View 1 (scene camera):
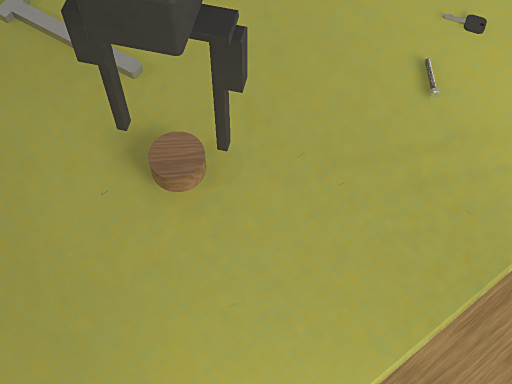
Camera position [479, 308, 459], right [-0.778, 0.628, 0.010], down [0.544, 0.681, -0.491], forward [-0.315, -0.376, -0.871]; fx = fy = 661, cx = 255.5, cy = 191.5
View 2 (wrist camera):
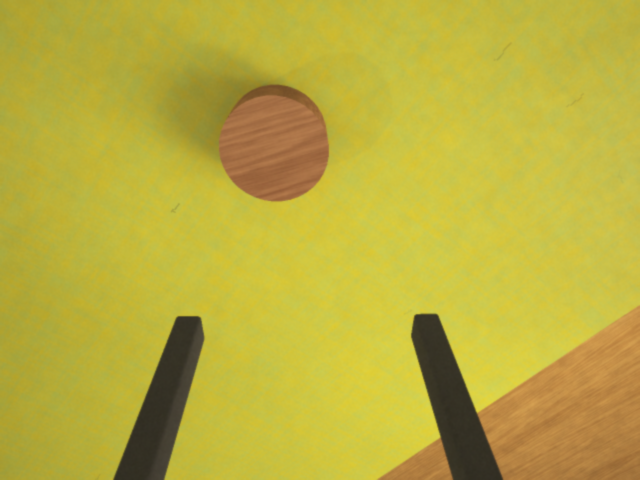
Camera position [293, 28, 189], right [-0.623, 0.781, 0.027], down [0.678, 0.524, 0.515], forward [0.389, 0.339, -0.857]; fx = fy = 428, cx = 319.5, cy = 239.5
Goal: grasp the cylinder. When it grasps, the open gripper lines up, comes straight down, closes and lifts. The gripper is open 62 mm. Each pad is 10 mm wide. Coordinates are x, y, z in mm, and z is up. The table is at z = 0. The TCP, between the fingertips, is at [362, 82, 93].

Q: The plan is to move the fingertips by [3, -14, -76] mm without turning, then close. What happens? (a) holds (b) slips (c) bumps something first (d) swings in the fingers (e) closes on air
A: b
